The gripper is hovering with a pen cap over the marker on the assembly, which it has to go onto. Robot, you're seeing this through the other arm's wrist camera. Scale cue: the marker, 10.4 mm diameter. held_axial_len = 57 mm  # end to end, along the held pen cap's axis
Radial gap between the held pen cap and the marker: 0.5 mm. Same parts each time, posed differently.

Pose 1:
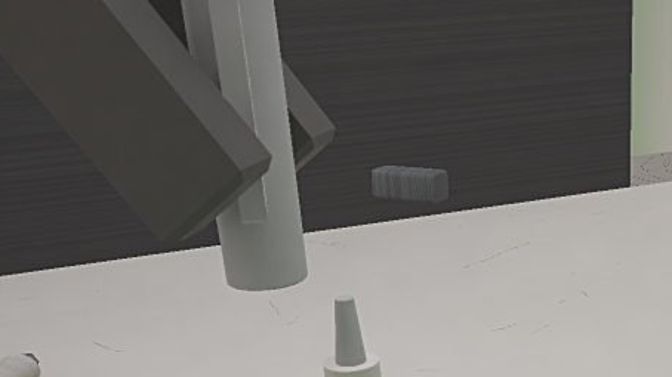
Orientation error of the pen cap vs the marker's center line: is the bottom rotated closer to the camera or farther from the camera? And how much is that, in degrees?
0.0 degrees

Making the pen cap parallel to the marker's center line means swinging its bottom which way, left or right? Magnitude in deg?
0.0 degrees

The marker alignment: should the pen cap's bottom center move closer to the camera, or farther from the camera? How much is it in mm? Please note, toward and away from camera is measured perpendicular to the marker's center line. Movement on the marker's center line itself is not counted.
Closer, 6.3 mm

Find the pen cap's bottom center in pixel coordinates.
(267, 279)

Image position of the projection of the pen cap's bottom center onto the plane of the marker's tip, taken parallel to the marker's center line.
(270, 294)

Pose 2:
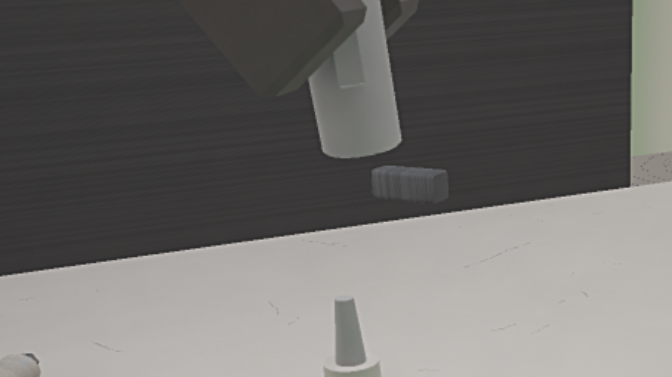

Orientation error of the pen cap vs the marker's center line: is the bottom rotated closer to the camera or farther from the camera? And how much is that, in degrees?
Farther, 5.6 degrees

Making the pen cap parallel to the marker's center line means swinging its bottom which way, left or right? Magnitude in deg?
Left, 4.6 degrees

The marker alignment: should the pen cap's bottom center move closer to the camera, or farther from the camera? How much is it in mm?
Closer, 13.7 mm

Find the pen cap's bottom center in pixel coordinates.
(362, 146)

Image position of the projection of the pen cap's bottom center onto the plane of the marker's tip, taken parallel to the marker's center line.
(374, 271)

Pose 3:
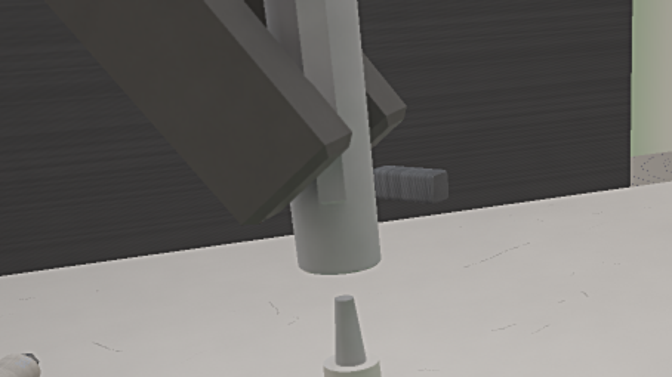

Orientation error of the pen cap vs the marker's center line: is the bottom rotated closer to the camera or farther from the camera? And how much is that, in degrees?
0.0 degrees

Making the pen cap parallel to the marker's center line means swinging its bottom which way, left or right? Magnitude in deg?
0.0 degrees

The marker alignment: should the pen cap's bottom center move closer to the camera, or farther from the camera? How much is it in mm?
0.0 mm

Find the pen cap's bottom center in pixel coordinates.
(340, 263)

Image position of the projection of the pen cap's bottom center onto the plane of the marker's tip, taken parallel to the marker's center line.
(344, 298)
